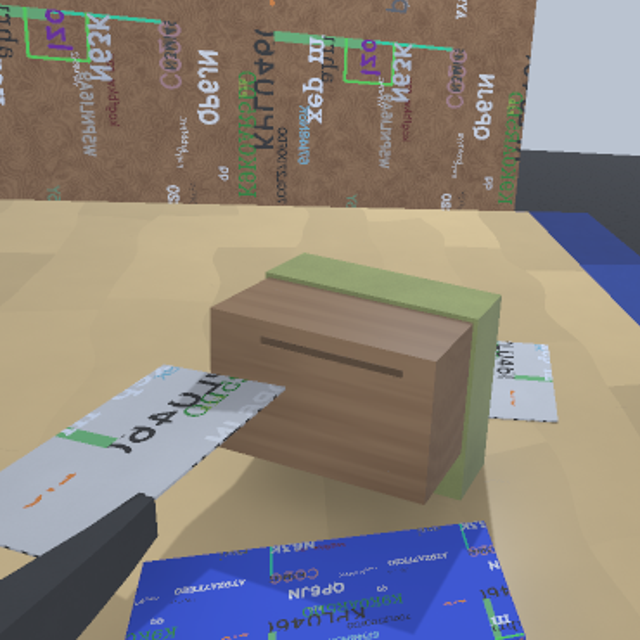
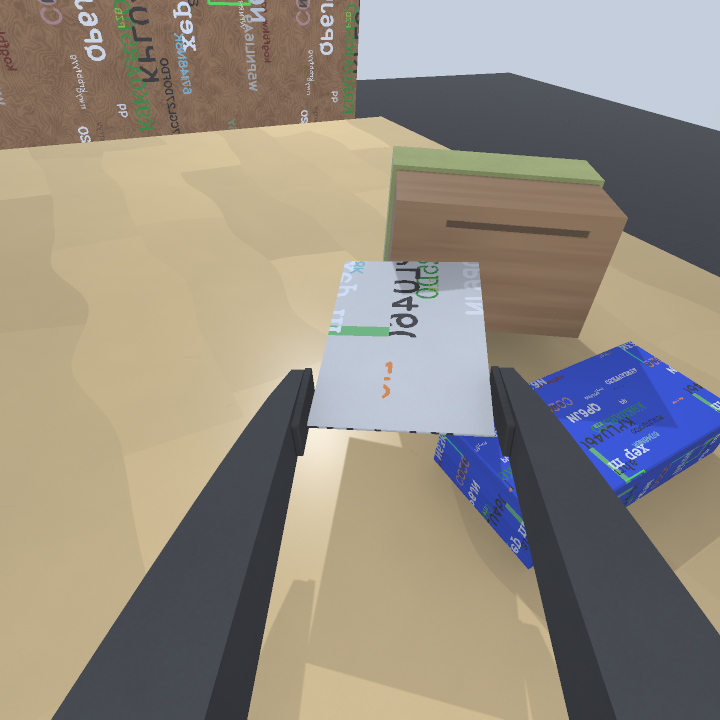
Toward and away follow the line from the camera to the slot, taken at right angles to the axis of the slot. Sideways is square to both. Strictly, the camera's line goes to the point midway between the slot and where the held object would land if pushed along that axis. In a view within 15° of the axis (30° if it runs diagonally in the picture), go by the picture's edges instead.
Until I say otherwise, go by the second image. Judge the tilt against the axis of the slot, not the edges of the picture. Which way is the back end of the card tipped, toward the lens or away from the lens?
Away from the lens
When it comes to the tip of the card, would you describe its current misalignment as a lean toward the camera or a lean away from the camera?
Toward
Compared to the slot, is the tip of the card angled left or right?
Right.
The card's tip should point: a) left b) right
a
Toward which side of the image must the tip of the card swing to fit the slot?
Left
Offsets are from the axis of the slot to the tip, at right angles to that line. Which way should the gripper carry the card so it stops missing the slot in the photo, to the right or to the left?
It should carry it to the right.
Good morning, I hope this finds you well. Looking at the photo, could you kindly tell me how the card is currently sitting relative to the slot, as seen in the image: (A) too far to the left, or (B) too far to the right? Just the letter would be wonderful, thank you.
A
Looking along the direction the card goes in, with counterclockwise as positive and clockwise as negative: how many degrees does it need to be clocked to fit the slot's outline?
-6°
